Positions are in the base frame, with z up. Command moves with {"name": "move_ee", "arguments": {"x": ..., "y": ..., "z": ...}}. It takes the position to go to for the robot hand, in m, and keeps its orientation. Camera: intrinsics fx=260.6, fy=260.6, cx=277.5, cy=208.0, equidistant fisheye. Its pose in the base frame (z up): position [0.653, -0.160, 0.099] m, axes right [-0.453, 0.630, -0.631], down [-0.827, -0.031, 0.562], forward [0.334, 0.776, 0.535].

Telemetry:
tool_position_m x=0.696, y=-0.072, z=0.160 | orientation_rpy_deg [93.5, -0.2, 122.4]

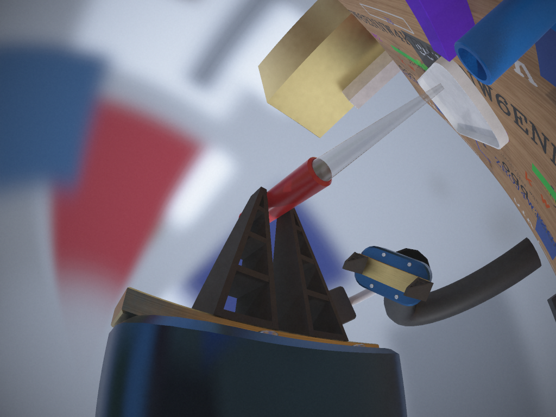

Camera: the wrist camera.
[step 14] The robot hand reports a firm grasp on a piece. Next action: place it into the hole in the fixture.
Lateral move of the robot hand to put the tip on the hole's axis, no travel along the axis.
{"name": "move_ee", "arguments": {"x": 0.695, "y": -0.071, "z": 0.160}}
